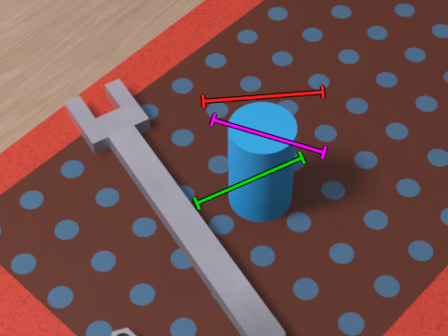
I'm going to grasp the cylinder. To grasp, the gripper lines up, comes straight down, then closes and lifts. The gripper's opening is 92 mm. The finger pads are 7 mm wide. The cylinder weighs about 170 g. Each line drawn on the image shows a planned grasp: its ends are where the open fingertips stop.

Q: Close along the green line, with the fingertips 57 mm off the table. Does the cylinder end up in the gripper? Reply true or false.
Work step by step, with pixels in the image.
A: Open fingertips: (196, 203) and (301, 157)
Way in: clear.
The fingers overlap it by 30 mm from their tips.
They meet a corner or a slope.
That's too steep for friction to hold.
Answer: false
